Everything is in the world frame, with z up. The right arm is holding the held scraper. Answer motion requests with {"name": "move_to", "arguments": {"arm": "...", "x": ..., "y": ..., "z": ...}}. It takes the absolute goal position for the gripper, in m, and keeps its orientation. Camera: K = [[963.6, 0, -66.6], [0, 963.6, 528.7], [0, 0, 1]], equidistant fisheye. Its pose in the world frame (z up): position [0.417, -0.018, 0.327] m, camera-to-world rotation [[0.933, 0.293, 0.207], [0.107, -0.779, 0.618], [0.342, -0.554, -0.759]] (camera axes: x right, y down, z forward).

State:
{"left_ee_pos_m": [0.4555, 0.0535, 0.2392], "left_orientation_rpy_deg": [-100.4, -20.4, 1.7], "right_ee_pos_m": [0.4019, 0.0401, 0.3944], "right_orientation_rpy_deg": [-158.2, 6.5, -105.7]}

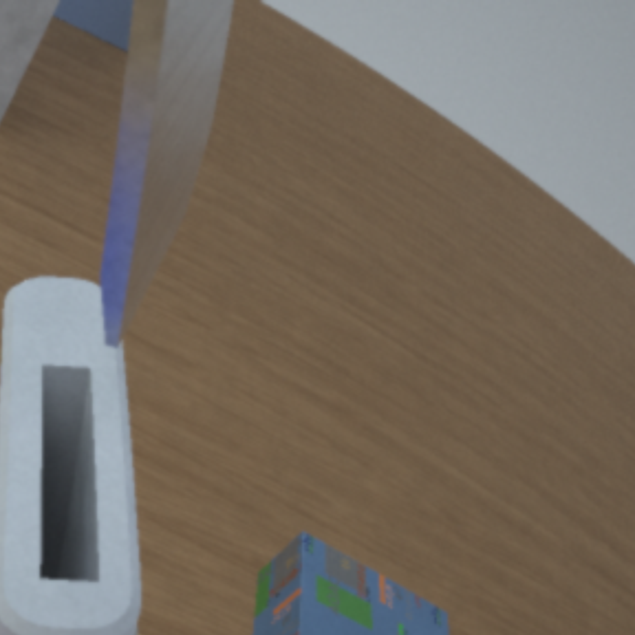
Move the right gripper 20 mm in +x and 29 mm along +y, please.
{"name": "move_to", "arguments": {"arm": "right", "x": 0.4219, "y": 0.0691, "z": 0.3944}}
